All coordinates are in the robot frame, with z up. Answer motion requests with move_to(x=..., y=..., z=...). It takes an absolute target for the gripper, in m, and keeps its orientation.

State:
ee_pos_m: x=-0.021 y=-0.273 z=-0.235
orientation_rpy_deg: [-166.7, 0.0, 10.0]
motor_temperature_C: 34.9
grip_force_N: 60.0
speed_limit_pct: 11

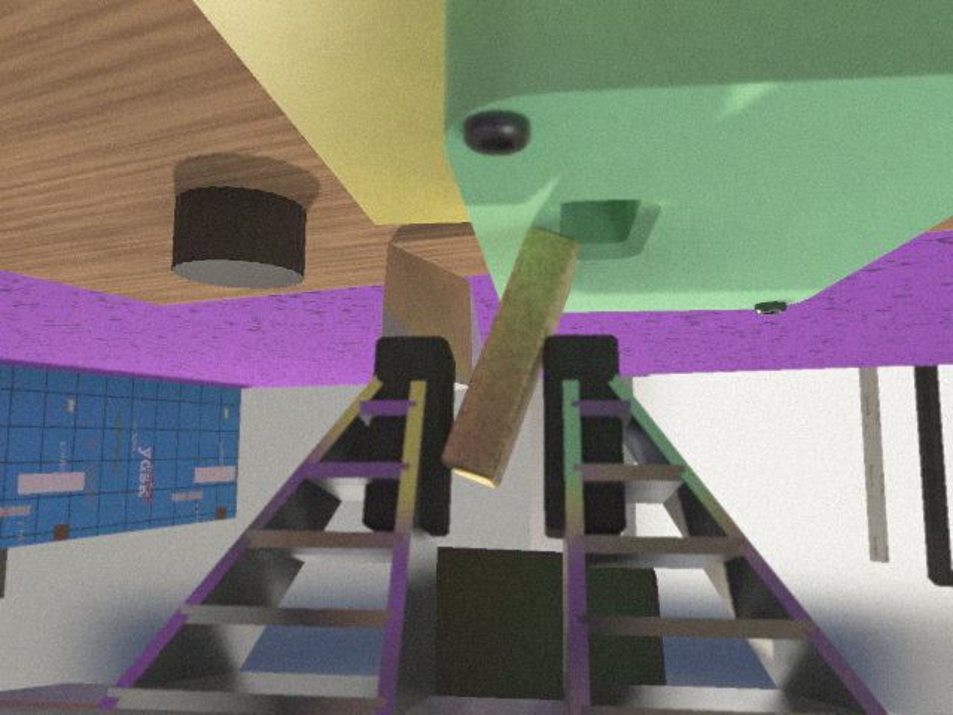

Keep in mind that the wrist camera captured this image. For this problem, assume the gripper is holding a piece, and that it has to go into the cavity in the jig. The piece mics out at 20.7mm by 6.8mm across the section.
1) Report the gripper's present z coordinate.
-0.235 m
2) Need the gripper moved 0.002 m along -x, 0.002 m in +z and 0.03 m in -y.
move_to(x=-0.023, y=-0.303, z=-0.233)
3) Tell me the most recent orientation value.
[-166.7, 0.0, 10.0]
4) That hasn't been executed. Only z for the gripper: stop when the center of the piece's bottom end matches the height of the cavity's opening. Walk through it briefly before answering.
Now at x=-0.021 y=-0.273 z=-0.235
Move by x=0.000 y=0.000 z=-0.002
x: -0.021 + 0.000 = -0.021
y: -0.273 + 0.000 = -0.273
z: -0.235 - 0.002 = -0.237
Final answer: move_to(x=-0.021, y=-0.273, z=-0.237)
